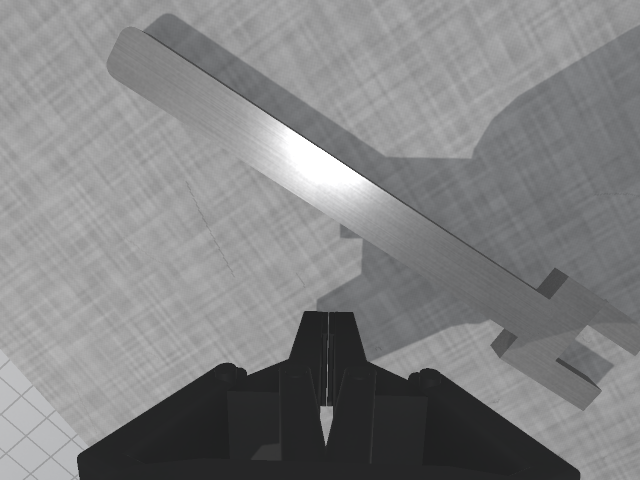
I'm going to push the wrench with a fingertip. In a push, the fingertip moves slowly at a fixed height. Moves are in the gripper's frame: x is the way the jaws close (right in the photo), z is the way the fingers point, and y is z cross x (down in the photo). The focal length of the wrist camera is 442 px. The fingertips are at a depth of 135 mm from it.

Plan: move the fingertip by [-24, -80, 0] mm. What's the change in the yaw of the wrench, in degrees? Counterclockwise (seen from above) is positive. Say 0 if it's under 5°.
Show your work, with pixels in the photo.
The push goes from [327, 345] to [240, 62].
In the photo, it goes mostly up.
The center of mass is at [406, 234].
The push's line passes left of the center of mass.
Pushing up, left of the center of mass, turns it clockwise.
Answer: -17

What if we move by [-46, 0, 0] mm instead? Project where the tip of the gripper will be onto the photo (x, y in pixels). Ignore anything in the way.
[179, 341]
